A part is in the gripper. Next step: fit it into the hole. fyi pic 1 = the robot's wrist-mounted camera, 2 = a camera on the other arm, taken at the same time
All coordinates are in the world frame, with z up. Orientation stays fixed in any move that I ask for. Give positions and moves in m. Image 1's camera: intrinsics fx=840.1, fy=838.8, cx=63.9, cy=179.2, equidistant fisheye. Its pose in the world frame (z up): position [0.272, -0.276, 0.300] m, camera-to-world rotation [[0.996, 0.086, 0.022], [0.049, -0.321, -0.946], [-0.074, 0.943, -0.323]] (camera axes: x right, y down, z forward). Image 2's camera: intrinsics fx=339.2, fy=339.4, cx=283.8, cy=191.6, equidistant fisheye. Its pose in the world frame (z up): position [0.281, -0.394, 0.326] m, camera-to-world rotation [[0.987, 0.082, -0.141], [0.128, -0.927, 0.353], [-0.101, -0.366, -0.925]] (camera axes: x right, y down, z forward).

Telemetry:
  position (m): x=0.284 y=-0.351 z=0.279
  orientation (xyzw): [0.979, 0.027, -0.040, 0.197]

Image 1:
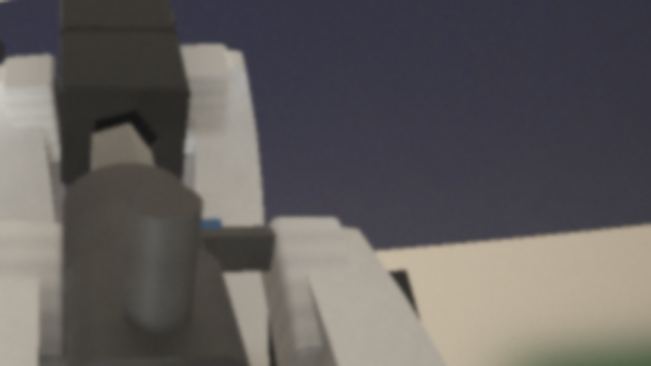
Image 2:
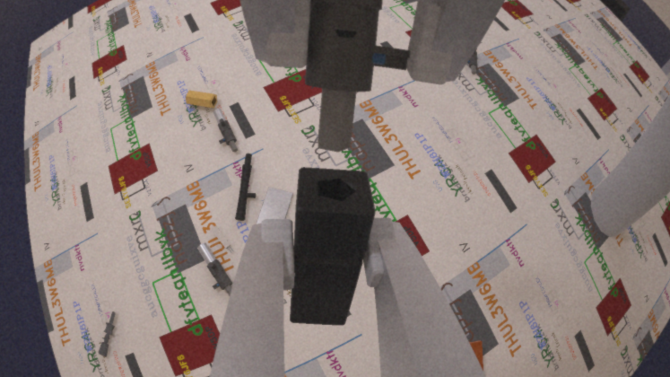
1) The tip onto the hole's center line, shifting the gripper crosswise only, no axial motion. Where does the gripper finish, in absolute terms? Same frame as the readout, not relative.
x=0.285 y=-0.354 z=0.281
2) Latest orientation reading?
[0.979, 0.027, -0.040, 0.197]
